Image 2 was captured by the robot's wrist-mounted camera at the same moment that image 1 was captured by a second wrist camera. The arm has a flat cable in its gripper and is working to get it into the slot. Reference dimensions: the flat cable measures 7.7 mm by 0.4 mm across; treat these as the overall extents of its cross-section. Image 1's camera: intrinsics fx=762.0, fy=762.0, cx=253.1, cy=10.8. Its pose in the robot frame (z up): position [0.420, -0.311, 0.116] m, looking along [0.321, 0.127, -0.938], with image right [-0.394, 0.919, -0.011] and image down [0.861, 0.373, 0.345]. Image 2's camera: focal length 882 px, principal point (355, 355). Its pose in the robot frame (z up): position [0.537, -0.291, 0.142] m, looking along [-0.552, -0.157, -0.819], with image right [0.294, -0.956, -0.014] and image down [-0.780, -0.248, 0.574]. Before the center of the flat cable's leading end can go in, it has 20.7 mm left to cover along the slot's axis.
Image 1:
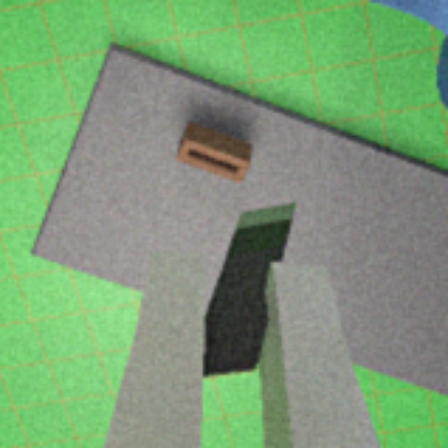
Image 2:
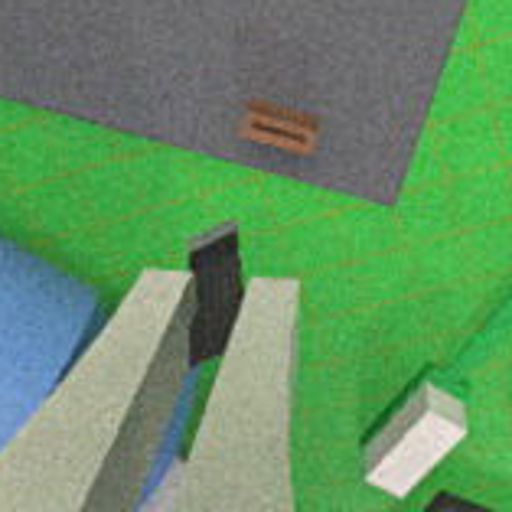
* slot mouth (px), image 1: (213, 161)
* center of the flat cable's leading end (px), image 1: (268, 208)
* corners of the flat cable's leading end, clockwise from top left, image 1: (241, 212), (295, 202), (296, 205), (242, 215)
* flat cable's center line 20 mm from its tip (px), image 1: (239, 306)
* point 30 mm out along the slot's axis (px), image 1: (199, 287)
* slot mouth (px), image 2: (279, 133)
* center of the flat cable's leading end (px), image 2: (211, 228)
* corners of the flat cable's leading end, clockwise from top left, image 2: (187, 239), (235, 215), (236, 218), (188, 241)
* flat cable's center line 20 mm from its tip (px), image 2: (216, 305)
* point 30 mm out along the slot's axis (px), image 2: (259, 218)
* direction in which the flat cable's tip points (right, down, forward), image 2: [-0.16, -0.59, 0.79]
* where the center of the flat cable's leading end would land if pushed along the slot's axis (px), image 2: (230, 170)
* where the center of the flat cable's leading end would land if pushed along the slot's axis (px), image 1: (267, 133)
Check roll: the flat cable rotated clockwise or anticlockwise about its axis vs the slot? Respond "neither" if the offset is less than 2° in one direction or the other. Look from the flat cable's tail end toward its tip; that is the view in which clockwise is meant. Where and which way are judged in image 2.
anticlockwise
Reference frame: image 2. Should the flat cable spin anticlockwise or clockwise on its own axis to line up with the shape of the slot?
clockwise
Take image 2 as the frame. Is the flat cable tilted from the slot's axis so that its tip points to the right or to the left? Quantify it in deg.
10° left
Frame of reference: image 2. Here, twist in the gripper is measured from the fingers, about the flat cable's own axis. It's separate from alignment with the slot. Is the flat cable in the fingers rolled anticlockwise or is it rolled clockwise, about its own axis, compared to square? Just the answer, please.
anticlockwise
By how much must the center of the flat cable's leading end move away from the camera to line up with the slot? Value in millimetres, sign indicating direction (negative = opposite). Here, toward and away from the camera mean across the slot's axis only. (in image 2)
-8.5
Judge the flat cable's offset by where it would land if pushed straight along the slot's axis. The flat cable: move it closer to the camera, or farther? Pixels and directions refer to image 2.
Closer
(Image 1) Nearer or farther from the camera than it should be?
nearer
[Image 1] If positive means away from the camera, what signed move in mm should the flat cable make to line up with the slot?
+5.8 mm
